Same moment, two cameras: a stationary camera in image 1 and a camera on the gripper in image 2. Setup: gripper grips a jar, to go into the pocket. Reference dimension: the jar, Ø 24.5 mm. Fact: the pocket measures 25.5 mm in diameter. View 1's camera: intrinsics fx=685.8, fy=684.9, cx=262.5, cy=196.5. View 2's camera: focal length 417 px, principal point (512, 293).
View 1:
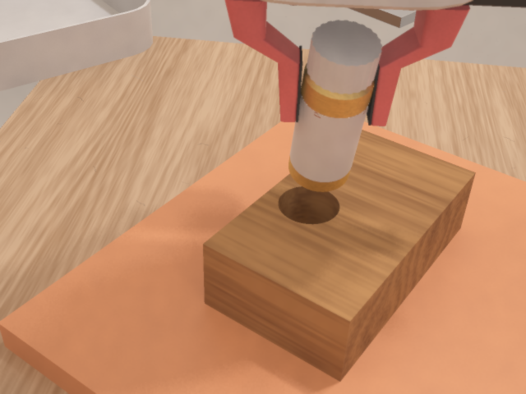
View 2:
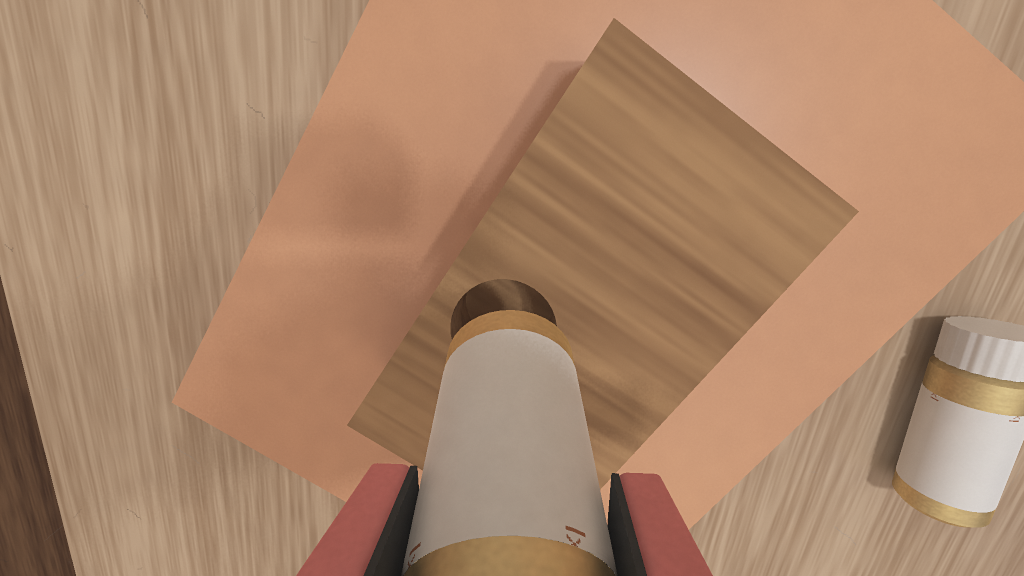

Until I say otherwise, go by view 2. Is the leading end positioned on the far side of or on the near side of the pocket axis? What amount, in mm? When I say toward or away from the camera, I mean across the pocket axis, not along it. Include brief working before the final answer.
View 2: leading end at (510, 356), pocket at (503, 330)
View 1: leading end at (318, 171), pocket at (308, 204)
Let g be the gap along the axis, d the offset away from view 2's camera, and s the offset to the right in view 2
s ≈ 2.3 mm
In view 2 it looks 4.6 mm out along the axis: 0.37 g + 0.93 d - 0.03 s = 4.6
In view 1 it looks 13.7 mm out along the axis: 0.79 g - 0.61 d - 0.05 s = 13.7
Solving: g = 16.3 mm, d = -1.5 mm
=> Near side, 1.5 mm

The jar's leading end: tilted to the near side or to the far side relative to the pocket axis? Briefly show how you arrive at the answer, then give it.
If it were straight, the jar would be seen about 25° from end-on
It's seen about 39° from end-on
Its back end leans 39 - 25 = 14° to the far side, so its leading end points to the near side
=> Near side

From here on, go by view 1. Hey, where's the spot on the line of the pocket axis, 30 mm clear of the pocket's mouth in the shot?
(314, 143)

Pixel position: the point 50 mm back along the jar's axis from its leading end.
(339, 76)

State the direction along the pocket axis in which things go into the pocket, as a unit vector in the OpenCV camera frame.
[-0.03, 0.79, 0.61]

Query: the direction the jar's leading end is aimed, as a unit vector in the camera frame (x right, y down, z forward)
[-0.08, 0.61, 0.78]

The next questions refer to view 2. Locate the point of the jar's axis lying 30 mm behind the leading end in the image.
(509, 495)

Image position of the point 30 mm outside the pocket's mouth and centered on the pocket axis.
(490, 395)

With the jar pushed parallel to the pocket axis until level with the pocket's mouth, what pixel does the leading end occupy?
(514, 327)

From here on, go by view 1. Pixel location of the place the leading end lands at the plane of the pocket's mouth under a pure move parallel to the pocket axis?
(315, 203)
